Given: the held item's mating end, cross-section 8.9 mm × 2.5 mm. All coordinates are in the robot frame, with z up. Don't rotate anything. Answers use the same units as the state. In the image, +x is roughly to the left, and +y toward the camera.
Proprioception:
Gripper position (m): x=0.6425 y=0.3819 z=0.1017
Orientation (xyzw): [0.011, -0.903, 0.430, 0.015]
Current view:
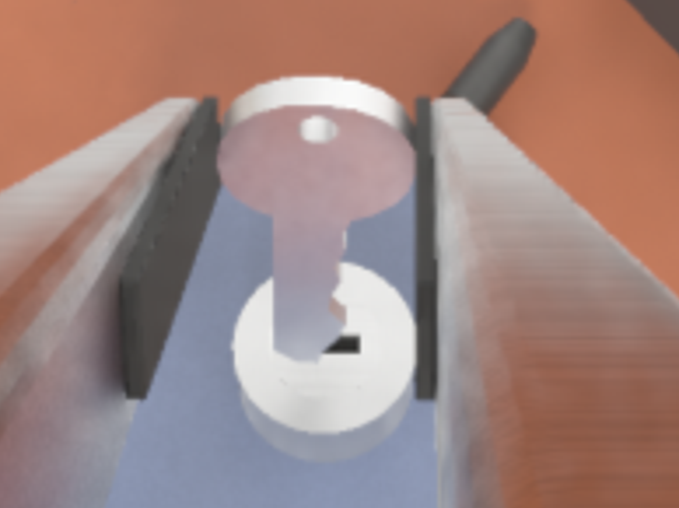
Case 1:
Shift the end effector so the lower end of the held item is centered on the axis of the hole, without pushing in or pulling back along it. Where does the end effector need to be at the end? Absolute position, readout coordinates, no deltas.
x=0.6407 y=0.3775 z=0.1017
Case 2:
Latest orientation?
[0.011, -0.903, 0.430, 0.015]
